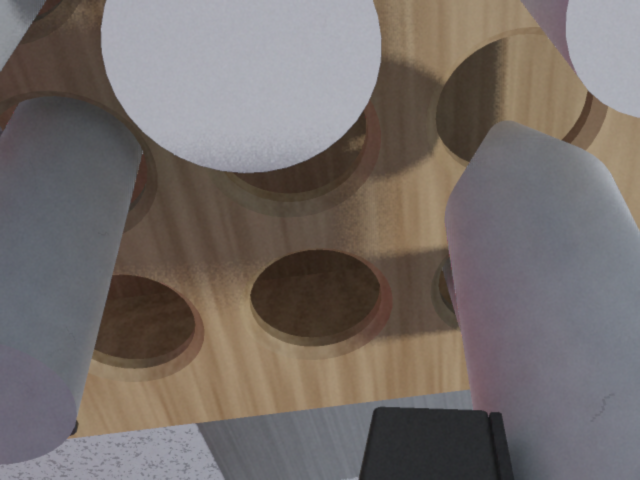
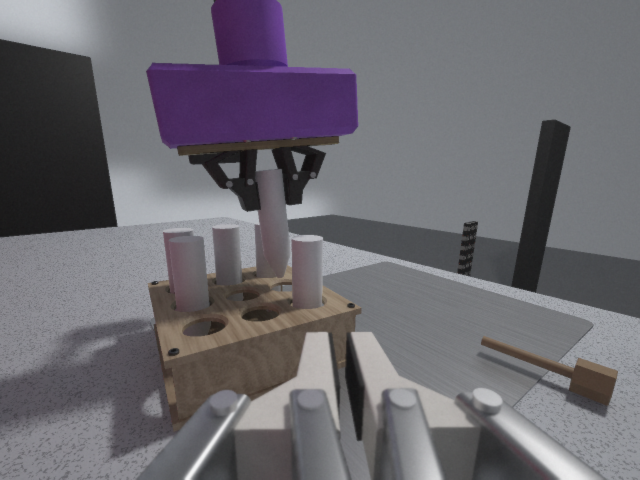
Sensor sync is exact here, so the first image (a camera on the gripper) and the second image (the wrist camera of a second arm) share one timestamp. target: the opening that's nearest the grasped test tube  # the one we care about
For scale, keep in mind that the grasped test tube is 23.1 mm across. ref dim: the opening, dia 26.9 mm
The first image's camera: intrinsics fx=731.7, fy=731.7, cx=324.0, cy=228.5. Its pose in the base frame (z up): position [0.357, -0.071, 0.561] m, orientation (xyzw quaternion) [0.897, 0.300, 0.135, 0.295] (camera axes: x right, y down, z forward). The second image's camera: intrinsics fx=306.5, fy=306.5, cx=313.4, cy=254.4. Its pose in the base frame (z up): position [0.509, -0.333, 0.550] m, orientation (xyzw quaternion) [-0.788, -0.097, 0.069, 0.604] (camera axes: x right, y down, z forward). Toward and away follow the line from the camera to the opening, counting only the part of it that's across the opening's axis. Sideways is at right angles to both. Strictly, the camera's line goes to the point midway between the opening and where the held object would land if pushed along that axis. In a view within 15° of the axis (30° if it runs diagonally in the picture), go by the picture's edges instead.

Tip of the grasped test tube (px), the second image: (280, 276)
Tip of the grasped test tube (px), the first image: (505, 136)
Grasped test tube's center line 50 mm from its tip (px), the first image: (581, 380)
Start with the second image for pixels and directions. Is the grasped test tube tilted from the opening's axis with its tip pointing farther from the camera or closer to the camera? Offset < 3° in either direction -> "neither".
neither
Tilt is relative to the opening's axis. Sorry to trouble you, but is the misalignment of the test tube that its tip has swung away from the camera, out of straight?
Yes
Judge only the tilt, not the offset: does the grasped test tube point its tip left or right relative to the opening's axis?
Right
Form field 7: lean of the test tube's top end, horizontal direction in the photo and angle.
Left, 6°
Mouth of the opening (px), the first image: (517, 114)
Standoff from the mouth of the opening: 8.0 mm
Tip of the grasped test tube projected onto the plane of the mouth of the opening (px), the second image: (280, 285)
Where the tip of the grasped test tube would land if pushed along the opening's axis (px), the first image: (493, 111)
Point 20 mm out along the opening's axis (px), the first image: (554, 181)
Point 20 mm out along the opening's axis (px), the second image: (285, 263)
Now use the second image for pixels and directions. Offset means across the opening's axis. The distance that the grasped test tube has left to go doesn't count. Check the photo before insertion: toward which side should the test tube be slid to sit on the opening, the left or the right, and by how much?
The right, 4.2 mm
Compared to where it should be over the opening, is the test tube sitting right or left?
left
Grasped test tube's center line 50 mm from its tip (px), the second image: (273, 220)
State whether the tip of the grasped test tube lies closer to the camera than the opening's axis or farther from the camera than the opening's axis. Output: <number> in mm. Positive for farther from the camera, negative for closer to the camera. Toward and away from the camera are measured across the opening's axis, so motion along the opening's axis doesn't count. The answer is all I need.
-0.7
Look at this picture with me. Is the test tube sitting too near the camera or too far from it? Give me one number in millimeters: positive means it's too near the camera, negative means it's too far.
+0.7 mm
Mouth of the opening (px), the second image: (285, 285)
